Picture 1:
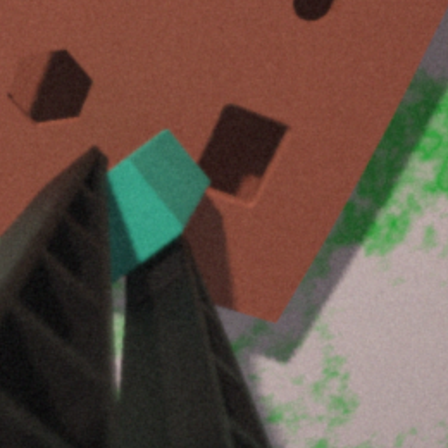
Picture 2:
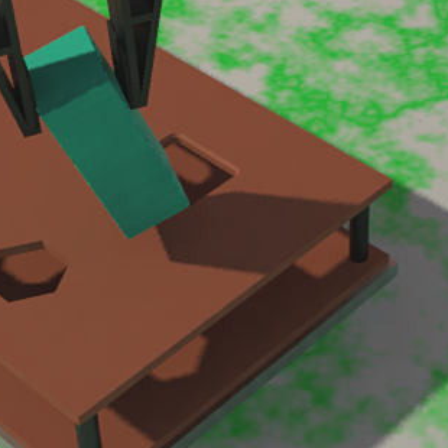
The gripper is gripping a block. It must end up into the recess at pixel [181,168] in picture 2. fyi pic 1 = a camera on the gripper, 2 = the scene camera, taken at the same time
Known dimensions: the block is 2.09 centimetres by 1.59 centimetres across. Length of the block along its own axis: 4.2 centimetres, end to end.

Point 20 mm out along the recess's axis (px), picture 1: [256, 195]
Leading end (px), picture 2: [146, 194]
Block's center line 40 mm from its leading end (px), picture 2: [67, 77]

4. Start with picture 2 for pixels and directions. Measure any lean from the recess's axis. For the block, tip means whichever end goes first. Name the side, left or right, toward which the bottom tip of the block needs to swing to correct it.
left

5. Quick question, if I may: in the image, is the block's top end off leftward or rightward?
It is off 20° leftward.

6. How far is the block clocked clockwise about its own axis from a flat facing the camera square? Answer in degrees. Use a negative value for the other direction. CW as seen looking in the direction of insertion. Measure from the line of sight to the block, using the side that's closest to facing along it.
+7

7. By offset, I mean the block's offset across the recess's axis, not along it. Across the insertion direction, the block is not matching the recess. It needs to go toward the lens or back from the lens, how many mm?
Back from the lens, 19.6 mm.
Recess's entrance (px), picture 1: [240, 157]
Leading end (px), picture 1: [153, 183]

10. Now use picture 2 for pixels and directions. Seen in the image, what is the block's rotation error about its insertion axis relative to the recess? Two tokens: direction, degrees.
clockwise 27

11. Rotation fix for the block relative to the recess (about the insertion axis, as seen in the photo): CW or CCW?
CCW
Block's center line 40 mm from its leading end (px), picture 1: [113, 226]
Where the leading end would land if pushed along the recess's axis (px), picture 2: [149, 225]
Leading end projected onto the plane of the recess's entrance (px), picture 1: [151, 165]

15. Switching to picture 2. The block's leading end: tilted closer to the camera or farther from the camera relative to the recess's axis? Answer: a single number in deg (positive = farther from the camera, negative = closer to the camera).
+6

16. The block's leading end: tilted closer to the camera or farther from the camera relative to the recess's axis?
Farther
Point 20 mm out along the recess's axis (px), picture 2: [176, 102]
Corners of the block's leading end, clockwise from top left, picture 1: [97, 183], [167, 127], [211, 182], [141, 237]

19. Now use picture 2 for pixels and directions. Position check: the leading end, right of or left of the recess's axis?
Left

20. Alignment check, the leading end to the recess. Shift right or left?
Right
